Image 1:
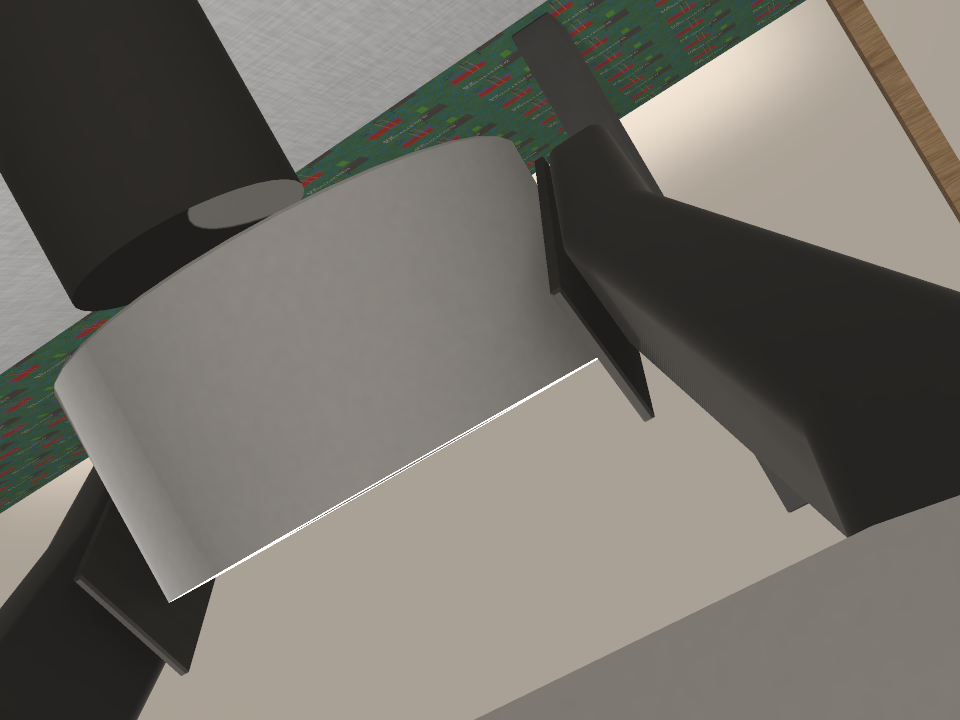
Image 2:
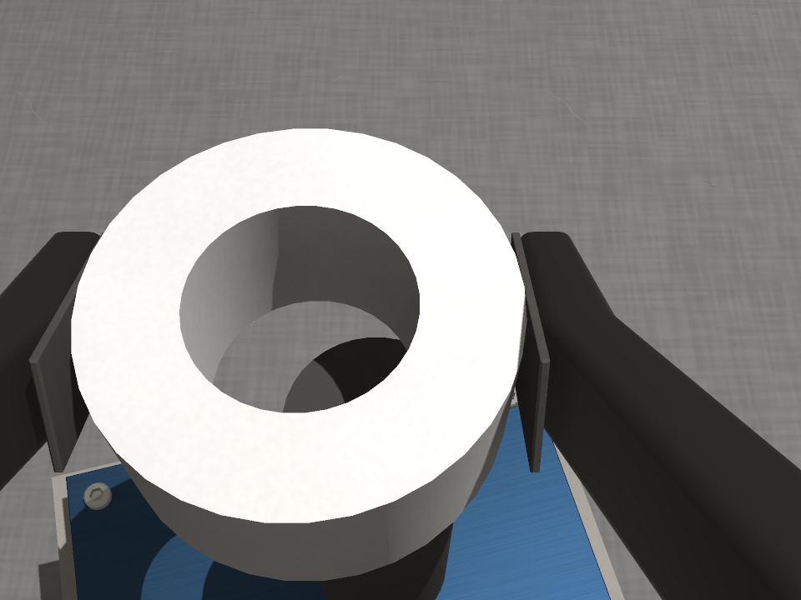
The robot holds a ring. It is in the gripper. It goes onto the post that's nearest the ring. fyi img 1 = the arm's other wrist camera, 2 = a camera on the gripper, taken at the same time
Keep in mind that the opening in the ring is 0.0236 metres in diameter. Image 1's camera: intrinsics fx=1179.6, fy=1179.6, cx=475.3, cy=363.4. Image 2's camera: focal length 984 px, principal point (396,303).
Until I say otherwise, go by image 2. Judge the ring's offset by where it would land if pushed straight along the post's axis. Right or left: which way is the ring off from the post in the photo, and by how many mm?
Left, 6.8 mm

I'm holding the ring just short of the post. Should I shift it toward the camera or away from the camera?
I should shift it toward the camera.
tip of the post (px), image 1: (191,247)
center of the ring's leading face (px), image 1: (293,273)
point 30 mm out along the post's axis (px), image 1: (357,543)
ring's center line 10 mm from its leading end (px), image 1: (349,372)
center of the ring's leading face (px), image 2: (314,388)
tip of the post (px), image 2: (375,419)
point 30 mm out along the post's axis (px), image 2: (369,291)
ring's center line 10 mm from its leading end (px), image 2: (307,348)
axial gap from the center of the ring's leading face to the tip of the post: 0.0068 m
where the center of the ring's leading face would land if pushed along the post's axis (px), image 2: (318,412)
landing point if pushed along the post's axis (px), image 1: (255,206)
